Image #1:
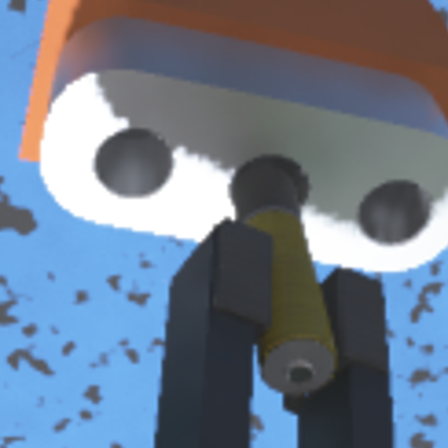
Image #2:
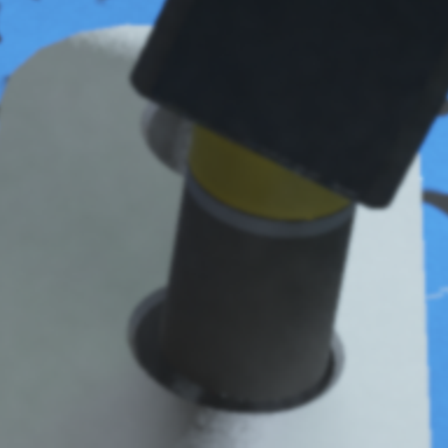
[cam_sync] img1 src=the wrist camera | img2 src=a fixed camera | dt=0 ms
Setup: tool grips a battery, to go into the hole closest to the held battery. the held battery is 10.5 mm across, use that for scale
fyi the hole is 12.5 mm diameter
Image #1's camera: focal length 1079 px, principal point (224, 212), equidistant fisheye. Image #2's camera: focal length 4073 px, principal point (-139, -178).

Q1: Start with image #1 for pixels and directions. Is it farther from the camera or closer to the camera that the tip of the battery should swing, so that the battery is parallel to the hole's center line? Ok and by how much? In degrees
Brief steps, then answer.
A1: If it were straight, the battery would be seen about 32° from end-on
It's seen about 32° from end-on
Its tail end leans 32 - 32 = 0°
Answer: 0°

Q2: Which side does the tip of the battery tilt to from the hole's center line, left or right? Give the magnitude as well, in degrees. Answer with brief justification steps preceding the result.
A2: Tip at (262, 191)
30 mm back along its center line: (285, 302)
If it were straight, that would be at (285, 301)
The difference has a component of 0.2 px right
At about 7.09 px/mm, that's 0.2 / 7.09 = 0.0 mm
Its tail end leans asin(0.0 / 30) = 0° that way
Answer: 0°
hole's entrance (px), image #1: (268, 190)
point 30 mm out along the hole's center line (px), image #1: (291, 299)
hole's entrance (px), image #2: (235, 344)
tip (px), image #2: (242, 351)
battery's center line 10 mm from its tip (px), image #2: (265, 220)
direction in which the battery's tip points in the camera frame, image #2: [-0.09, 0.86, 0.51]
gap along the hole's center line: 0.2 mm
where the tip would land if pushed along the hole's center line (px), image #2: (242, 353)
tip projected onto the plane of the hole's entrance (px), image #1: (262, 191)
